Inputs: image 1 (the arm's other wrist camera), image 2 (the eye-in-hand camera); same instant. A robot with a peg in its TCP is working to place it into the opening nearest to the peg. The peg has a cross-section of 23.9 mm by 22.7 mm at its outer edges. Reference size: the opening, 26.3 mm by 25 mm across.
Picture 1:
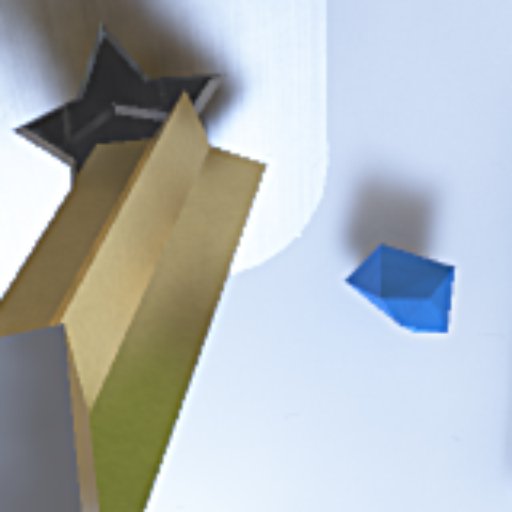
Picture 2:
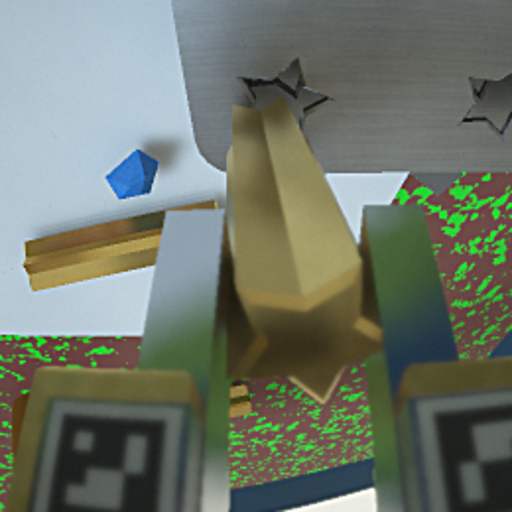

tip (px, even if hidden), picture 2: [264, 131]
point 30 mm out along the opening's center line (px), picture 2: [282, 168]

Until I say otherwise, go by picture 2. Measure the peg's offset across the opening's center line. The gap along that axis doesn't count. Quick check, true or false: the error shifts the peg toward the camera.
False

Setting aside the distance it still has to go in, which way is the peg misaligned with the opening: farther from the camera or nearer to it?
Farther
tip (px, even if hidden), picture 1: [180, 176]
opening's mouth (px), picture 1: [121, 135]

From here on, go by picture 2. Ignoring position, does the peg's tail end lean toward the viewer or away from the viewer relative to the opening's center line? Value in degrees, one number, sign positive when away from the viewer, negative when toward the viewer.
-20.5

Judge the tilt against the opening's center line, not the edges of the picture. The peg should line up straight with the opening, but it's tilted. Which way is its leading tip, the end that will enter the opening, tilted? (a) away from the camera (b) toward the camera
a
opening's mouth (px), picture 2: [282, 102]
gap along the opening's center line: 0.005 m

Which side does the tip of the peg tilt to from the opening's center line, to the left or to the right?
left

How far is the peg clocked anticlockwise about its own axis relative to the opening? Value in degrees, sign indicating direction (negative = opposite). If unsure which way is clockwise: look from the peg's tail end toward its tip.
-11.1

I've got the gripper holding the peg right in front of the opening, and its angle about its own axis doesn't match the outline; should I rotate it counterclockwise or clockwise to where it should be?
Rotate it 11.1° counterclockwise.
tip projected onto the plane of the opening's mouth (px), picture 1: [175, 159]
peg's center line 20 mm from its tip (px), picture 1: [144, 249]
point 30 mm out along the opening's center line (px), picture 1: [146, 256]
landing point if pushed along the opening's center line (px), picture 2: [264, 122]
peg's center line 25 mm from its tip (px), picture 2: [270, 159]

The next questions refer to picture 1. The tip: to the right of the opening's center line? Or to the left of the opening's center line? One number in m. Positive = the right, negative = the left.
0.006

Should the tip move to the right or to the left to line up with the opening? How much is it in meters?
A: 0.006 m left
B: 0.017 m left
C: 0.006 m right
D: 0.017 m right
A
